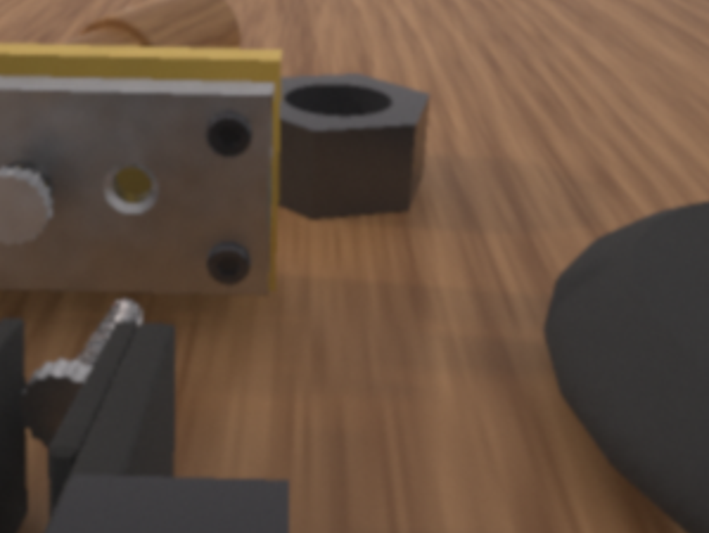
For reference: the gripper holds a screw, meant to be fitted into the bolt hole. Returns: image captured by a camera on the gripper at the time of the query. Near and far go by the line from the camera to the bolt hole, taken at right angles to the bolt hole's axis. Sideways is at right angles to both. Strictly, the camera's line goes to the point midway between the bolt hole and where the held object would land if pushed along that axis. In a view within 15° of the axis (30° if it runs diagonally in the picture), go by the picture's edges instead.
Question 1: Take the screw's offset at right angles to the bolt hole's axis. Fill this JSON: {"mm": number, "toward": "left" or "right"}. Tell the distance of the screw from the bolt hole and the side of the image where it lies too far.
{"mm": 5, "toward": "right"}

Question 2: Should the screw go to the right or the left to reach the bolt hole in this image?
The left

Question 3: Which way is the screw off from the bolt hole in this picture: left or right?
right

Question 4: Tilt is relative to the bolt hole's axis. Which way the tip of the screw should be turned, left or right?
It should be turned to the left.

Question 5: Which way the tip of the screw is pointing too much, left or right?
It points too much to the right.

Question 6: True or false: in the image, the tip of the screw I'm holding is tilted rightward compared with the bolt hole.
True

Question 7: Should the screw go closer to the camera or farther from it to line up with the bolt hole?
Closer

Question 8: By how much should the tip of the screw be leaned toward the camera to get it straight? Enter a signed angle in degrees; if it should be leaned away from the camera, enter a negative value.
-4°

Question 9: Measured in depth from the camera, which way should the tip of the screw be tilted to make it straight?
Away from the camera
